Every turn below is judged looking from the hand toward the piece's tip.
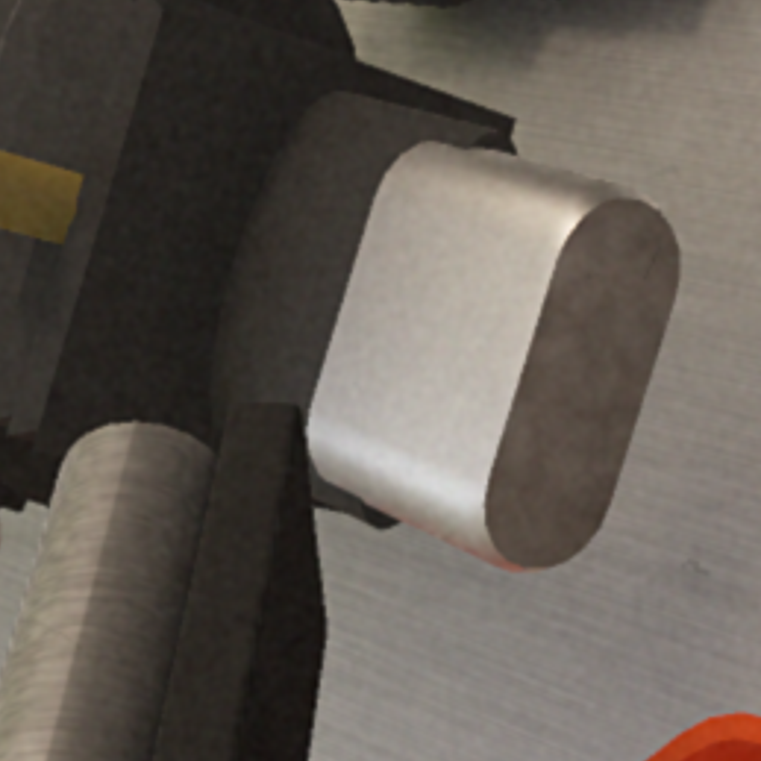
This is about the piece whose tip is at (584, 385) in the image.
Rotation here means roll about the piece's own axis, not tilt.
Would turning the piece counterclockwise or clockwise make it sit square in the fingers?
Counterclockwise
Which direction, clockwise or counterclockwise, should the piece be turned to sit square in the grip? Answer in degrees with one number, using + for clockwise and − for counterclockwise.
-9
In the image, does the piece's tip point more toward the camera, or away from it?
Toward
